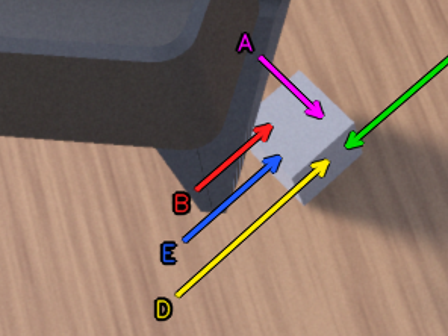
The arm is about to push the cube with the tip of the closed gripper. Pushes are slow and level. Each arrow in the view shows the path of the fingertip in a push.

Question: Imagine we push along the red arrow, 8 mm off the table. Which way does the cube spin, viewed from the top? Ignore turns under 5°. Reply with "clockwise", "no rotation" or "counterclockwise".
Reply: clockwise
